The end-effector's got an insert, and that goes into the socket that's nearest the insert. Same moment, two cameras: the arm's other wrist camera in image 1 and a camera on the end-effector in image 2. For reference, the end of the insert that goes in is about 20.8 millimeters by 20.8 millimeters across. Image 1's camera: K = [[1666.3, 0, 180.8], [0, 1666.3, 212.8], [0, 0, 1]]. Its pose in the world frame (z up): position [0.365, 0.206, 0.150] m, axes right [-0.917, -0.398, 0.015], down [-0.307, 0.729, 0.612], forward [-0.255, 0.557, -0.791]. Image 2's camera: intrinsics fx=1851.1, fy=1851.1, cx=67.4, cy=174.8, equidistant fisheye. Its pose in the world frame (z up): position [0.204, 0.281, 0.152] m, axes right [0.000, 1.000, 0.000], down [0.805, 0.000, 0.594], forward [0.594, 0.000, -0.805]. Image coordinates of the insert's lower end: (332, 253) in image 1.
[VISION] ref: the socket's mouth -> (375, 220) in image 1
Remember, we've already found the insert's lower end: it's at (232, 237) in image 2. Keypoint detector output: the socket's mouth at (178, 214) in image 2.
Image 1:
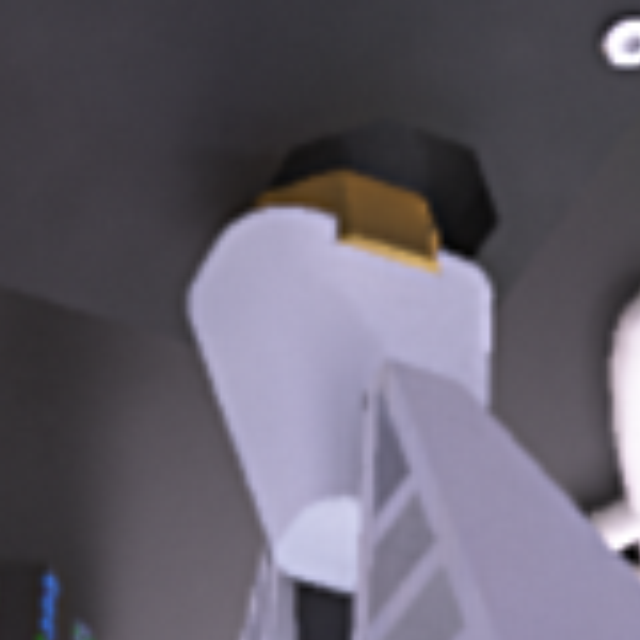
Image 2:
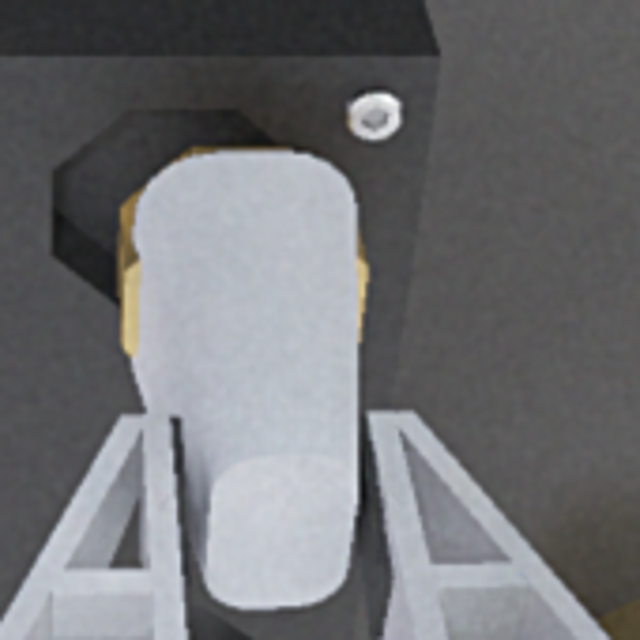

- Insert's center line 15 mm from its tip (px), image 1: (348, 360)
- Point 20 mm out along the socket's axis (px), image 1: (398, 358)
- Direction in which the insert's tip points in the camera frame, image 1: [-0.03, -0.64, 0.77]
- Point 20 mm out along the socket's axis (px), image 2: (190, 363)
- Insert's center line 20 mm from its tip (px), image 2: (256, 382)
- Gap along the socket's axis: 0.5 mm
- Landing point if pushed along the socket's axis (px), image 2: (232, 233)
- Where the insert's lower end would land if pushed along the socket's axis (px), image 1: (332, 250)

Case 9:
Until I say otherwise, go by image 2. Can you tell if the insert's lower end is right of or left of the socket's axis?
Right

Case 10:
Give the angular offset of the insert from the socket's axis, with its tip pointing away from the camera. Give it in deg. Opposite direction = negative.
1

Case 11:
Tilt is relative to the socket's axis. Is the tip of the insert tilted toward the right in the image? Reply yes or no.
no

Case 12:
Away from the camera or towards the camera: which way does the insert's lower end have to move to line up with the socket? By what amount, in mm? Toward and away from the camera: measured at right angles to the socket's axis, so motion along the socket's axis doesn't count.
2.8 mm towards

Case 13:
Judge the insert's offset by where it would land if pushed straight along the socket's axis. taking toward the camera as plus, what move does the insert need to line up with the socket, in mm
+2.8 mm

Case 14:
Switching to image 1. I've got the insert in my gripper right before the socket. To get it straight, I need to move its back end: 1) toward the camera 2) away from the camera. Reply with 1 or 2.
1

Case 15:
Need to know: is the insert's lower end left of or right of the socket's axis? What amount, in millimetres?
4.6 mm left

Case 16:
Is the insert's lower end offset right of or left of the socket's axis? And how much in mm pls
4.6 mm left
